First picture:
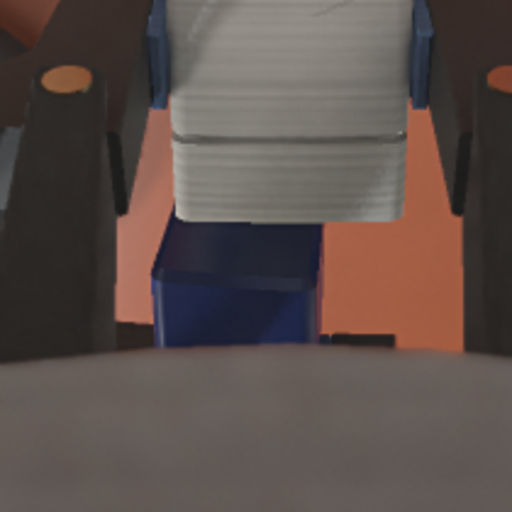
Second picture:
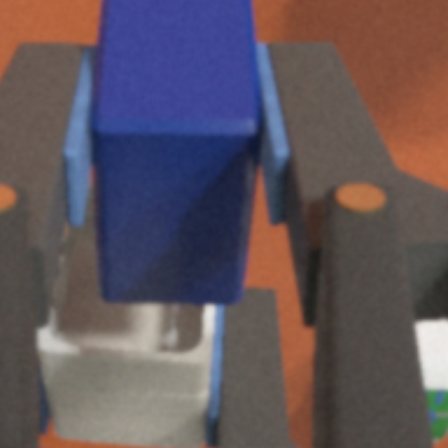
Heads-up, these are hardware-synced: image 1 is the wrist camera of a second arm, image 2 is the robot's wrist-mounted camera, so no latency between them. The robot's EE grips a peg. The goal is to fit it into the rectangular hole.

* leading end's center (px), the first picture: [245, 215]
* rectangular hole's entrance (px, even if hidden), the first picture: [289, 151]
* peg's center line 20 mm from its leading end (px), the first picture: [246, 330]
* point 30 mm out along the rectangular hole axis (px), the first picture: [289, 333]
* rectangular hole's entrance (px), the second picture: [134, 263]
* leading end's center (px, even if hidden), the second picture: [171, 229]
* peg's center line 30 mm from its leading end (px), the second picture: [175, 84]
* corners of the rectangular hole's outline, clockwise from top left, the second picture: [76, 183], [212, 192], [201, 354], [45, 342]
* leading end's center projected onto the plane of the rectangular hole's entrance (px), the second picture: [171, 267]
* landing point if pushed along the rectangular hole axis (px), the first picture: [243, 152]
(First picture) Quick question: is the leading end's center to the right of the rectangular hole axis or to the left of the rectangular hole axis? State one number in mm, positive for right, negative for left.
-5.9
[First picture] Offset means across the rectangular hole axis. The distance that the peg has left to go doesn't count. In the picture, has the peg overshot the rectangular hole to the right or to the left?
It has overshot to the left.
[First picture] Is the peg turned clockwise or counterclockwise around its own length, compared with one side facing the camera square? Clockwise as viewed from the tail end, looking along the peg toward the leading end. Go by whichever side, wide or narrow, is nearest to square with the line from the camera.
counterclockwise
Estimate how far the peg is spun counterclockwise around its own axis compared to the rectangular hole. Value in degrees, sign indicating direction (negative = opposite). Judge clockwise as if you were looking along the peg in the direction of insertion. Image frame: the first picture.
+4
